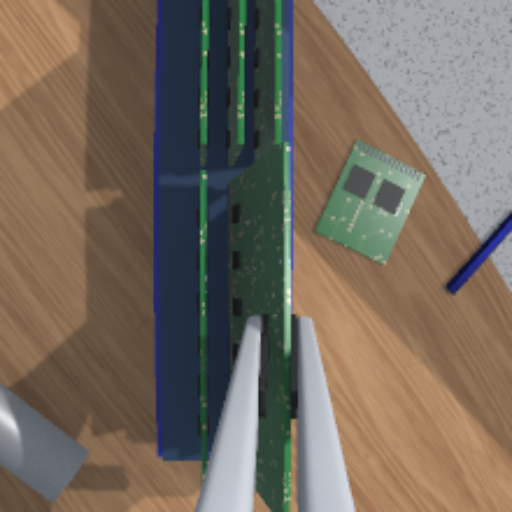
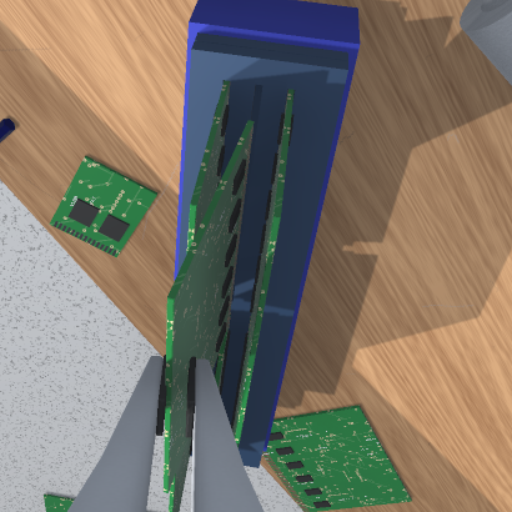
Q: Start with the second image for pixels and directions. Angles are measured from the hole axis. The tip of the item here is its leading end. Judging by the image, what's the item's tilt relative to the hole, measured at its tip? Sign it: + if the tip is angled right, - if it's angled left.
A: 8°

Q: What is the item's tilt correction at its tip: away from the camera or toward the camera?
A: The tip needs 5° away from the camera.

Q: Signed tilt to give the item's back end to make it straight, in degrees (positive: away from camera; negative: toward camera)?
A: -5°
